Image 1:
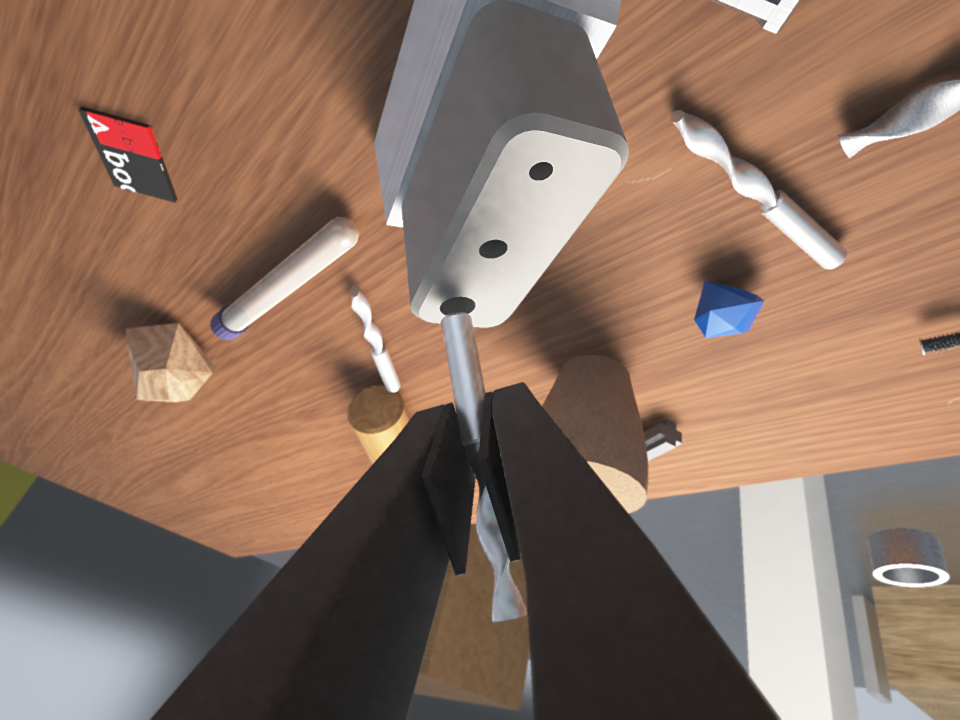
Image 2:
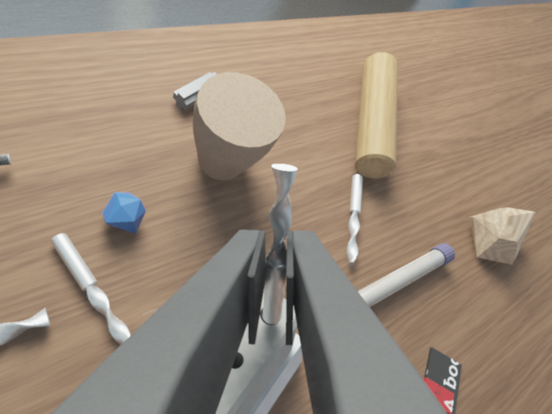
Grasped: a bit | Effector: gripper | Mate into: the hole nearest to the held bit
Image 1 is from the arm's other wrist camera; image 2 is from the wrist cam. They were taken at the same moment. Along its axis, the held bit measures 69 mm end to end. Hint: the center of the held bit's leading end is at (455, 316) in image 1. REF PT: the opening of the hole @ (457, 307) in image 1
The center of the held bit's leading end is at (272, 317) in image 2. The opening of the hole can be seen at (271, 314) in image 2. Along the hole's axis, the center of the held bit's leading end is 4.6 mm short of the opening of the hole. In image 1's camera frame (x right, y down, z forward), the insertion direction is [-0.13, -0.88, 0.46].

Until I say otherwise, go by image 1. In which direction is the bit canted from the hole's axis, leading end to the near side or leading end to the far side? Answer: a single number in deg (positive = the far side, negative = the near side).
-14.9

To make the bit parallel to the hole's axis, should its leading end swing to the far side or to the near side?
far side
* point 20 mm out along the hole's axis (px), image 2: (273, 292)

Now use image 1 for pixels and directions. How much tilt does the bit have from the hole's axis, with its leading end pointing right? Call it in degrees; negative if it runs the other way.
-2.4

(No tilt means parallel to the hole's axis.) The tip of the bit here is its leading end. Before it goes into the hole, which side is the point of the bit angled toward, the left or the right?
It's angled toward the left.
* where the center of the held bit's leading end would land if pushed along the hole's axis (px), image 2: (271, 321)

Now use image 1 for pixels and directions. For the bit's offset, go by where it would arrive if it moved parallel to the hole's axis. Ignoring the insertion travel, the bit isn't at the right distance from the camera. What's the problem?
It's too close to the camera.

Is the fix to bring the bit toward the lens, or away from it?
Away from the lens, 3 mm.
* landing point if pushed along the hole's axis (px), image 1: (453, 301)

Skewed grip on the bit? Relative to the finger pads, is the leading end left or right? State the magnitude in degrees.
4.0° right
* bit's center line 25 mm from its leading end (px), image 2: (275, 273)

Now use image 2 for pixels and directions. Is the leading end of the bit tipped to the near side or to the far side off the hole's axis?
near side

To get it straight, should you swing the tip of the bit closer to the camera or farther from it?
farther
